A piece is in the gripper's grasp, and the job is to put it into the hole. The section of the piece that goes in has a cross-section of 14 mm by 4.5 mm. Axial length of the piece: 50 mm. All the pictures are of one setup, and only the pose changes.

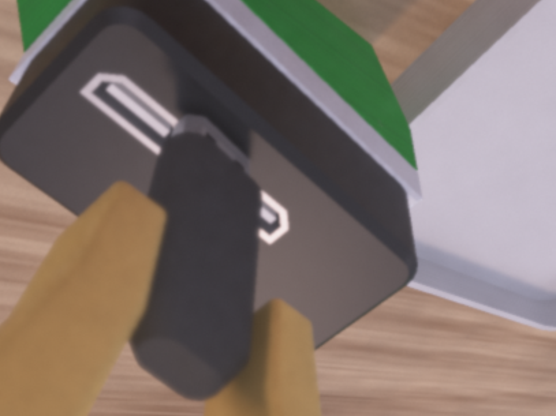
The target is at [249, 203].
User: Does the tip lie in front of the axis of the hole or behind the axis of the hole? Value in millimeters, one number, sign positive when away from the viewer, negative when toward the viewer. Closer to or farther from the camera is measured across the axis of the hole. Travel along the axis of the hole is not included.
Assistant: -11.2
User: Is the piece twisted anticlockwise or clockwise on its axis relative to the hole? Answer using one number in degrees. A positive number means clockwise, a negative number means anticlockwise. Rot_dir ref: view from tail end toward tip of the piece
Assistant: 3.9
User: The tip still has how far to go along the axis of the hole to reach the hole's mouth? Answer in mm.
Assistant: 1.6 mm

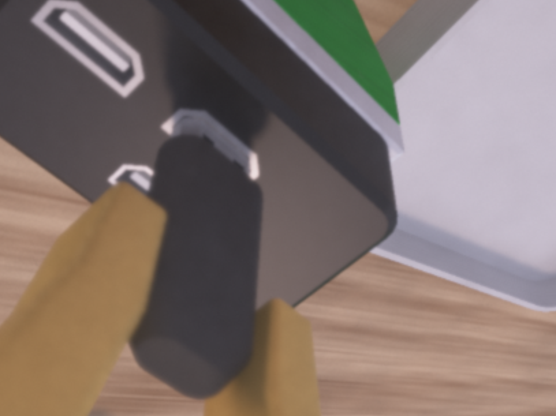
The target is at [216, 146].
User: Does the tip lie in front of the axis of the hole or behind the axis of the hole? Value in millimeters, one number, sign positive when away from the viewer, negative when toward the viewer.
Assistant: 0.0
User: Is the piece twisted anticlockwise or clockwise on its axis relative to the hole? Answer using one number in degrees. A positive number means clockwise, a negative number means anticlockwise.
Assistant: 0.0
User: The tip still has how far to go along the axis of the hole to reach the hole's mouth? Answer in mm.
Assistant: 0.2 mm
